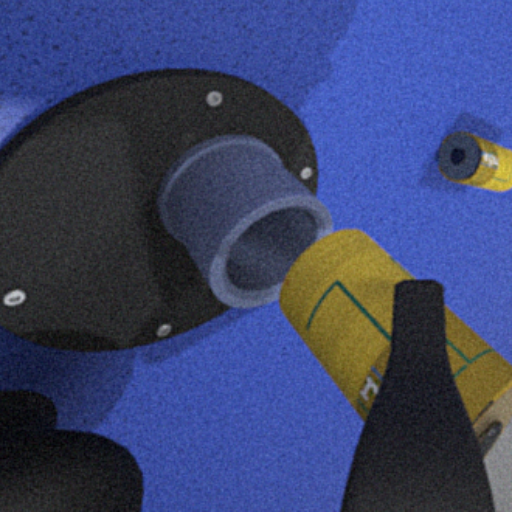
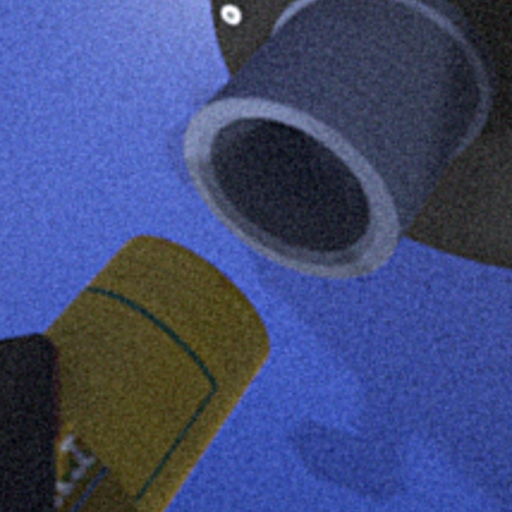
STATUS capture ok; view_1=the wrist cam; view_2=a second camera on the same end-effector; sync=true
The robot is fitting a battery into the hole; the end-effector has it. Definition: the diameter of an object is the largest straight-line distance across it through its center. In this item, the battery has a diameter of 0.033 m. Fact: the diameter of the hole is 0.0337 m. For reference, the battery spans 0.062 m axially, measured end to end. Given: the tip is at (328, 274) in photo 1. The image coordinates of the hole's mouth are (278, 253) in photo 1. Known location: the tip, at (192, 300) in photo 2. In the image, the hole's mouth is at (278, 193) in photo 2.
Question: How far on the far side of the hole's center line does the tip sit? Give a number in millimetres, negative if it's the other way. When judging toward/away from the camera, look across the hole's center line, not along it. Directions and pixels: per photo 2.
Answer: 10
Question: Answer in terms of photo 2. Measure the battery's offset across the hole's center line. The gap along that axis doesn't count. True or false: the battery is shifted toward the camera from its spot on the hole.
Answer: False
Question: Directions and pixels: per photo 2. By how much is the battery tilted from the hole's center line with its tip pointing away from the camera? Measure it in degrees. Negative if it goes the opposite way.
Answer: -0.3
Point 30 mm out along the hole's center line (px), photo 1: (326, 310)
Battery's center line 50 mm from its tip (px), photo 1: (446, 402)
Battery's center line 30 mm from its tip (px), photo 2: (92, 425)
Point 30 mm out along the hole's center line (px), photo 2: (194, 299)
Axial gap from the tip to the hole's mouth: 25 mm
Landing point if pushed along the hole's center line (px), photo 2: (260, 214)
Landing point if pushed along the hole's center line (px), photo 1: (286, 229)
